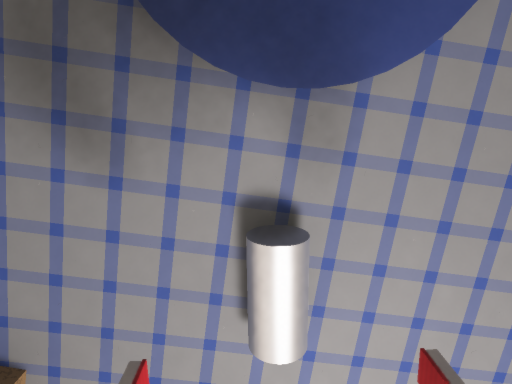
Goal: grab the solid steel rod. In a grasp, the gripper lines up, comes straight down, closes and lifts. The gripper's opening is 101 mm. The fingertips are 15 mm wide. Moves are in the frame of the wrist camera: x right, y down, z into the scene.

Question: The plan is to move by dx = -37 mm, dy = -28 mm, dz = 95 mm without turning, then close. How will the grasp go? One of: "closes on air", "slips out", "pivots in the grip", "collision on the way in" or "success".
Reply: collision on the way in

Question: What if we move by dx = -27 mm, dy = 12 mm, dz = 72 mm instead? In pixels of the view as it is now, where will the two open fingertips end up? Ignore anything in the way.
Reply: (142, 329) and (314, 322)
